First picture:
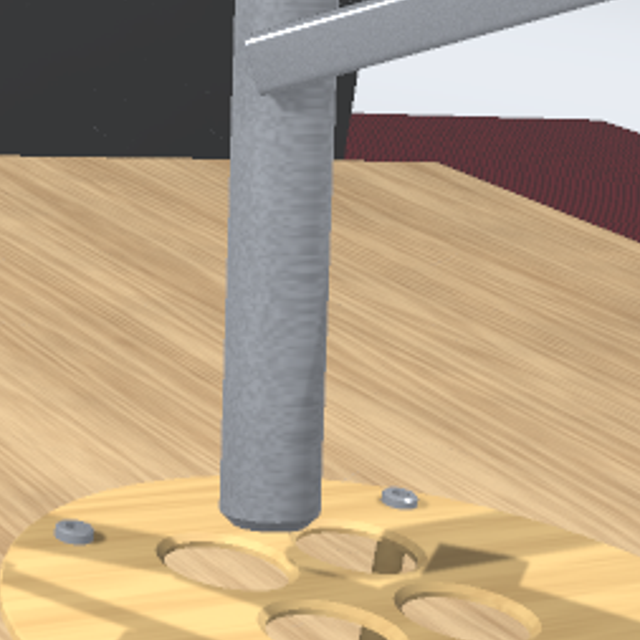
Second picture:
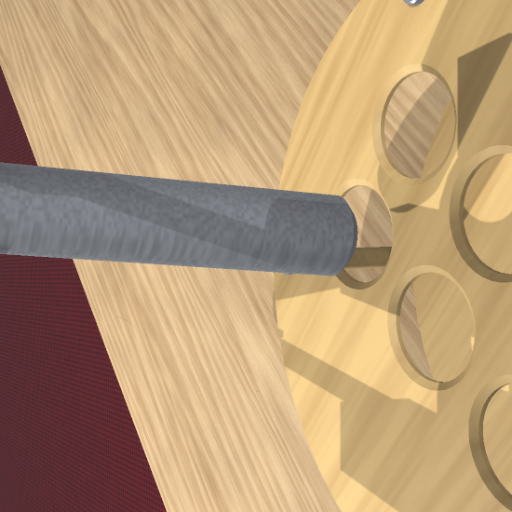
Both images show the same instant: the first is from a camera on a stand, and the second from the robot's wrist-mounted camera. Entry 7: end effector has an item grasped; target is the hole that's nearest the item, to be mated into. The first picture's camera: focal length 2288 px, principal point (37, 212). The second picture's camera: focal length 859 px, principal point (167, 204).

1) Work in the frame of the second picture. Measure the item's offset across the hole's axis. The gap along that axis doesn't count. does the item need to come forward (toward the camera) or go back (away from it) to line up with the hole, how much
back, 5.5 mm

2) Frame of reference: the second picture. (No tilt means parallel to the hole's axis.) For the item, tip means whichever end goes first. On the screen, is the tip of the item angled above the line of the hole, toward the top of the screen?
No

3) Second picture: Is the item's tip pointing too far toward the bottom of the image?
Yes

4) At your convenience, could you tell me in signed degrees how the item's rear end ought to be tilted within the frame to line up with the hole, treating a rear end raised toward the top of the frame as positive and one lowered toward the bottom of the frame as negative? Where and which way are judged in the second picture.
-5°

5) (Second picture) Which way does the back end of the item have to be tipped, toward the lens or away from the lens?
Toward the lens

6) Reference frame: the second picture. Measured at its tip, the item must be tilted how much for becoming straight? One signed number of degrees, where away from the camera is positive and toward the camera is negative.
+8°

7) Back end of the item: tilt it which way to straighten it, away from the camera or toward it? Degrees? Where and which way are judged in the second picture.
Toward the camera, 8°
